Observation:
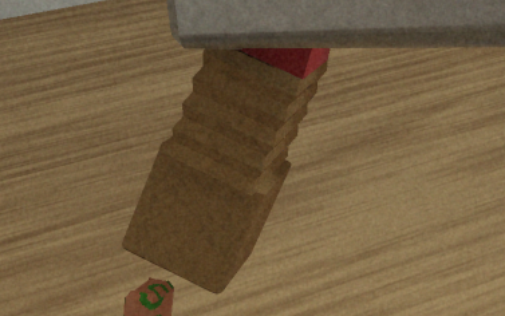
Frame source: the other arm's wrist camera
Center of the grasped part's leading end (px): (188, 251)
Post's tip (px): (150, 285)
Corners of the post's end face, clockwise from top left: (129, 290), (149, 276), (170, 280), (152, 295)
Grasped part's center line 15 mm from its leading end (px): (237, 136)
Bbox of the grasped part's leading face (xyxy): [118, 210, 251, 297]
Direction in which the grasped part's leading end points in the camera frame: [-0.38, 0.84, 0.39]
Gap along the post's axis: 0.0038 m
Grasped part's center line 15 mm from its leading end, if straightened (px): (201, 123)
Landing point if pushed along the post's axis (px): (185, 282)
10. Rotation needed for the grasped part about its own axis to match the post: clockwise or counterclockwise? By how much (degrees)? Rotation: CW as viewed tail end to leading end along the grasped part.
2° clockwise
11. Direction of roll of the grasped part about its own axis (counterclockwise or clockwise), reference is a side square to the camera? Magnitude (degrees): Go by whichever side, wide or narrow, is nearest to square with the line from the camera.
8° clockwise
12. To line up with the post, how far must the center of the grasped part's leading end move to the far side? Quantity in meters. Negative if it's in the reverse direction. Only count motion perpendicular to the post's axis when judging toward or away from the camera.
-0.0029
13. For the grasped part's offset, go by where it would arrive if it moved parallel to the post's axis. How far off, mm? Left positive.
-4.0 mm
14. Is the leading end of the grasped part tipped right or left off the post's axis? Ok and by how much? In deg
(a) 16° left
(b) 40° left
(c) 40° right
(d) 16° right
a
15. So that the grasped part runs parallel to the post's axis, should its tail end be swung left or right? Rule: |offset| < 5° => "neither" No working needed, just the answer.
Left
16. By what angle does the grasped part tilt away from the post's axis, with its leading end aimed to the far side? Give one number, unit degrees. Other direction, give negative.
+9
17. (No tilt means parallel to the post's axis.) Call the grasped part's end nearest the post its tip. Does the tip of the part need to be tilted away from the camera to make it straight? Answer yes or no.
no
